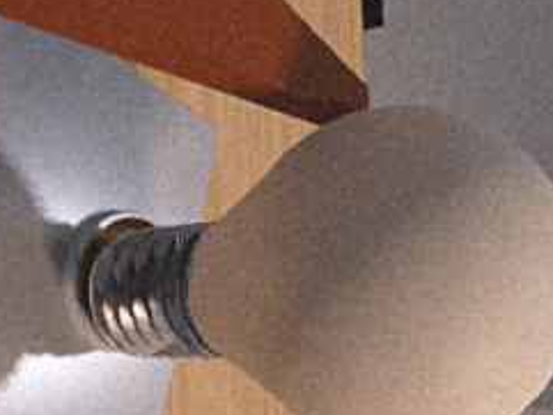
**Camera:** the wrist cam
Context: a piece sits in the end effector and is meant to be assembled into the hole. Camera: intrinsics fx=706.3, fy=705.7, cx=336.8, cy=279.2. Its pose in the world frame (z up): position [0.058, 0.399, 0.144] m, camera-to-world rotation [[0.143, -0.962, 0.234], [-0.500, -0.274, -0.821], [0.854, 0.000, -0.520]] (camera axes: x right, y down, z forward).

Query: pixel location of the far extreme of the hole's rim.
[180, 282]
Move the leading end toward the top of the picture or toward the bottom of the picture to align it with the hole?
Up
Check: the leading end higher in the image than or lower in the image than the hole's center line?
Lower
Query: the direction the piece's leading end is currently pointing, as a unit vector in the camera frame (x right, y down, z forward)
[-0.86, 0.05, 0.51]
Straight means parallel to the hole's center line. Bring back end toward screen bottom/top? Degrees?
Toward screen bottom, 3°
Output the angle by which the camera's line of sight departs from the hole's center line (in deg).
43°
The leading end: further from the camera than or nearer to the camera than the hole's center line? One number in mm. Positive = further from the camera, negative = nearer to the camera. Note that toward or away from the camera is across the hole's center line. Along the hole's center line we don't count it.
-4.2
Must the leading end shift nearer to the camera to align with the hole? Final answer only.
No
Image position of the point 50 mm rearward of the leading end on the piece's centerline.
[357, 282]
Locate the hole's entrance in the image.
[134, 281]
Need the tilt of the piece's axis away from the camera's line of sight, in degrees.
44°
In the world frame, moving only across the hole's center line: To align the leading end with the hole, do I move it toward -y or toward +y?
-y
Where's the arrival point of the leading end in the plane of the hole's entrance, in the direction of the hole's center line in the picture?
[118, 293]
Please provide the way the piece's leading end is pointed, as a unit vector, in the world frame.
[-0.05, 0.00, -1.00]
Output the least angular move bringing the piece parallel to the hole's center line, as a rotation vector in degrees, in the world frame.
[0, -3, 0]
